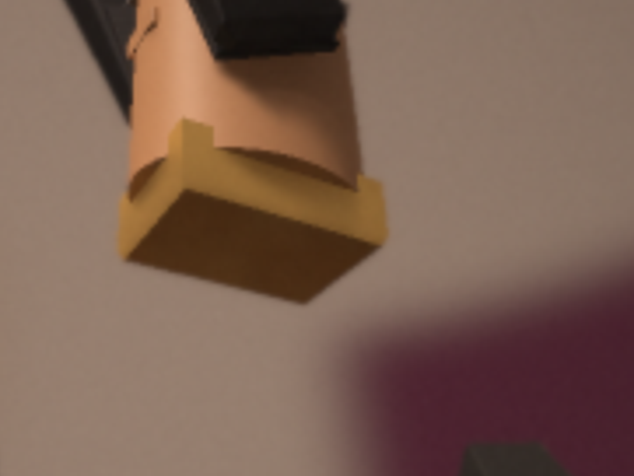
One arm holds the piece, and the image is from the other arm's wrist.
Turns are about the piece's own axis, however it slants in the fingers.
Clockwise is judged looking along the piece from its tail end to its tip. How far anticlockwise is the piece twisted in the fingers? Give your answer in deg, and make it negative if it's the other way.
+12

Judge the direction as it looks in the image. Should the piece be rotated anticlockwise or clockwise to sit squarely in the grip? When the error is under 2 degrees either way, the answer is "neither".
Anticlockwise

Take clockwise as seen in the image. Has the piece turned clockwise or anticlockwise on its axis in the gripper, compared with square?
Clockwise
